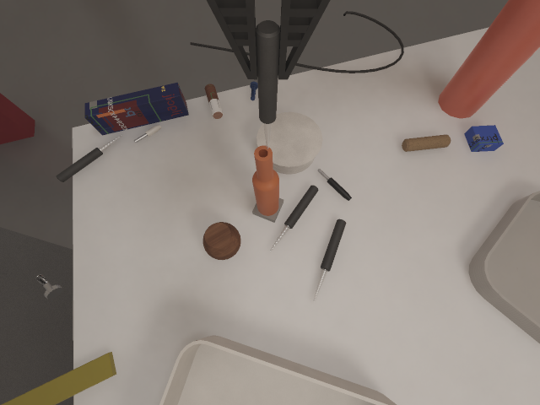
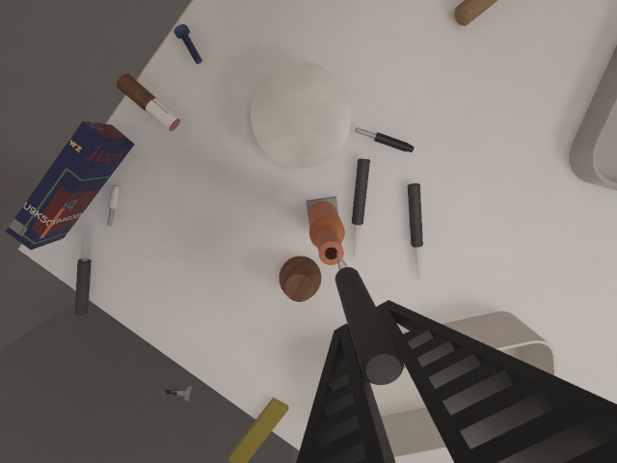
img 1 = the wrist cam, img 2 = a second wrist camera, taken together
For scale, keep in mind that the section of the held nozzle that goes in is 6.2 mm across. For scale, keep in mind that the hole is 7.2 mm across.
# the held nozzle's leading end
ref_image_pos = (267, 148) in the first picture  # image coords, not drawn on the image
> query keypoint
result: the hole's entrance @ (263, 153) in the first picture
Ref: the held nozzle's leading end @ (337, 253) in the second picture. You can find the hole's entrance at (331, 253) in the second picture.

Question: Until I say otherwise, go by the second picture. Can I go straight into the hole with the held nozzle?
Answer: Not yet. Tilt the held nozzle's back end 2° left, pivoting on its tip. Shift the held nozzle 3.2 mm left and 1.2 mm away from the camera. Then guide it straight in.
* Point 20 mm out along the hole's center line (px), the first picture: (261, 137)
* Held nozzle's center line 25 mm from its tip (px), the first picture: (267, 126)
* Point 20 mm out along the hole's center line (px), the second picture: (334, 266)
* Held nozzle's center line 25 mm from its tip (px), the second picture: (344, 270)
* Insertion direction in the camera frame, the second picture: [0.01, -0.25, 0.97]
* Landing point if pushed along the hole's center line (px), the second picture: (336, 250)
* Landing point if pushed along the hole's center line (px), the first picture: (267, 153)
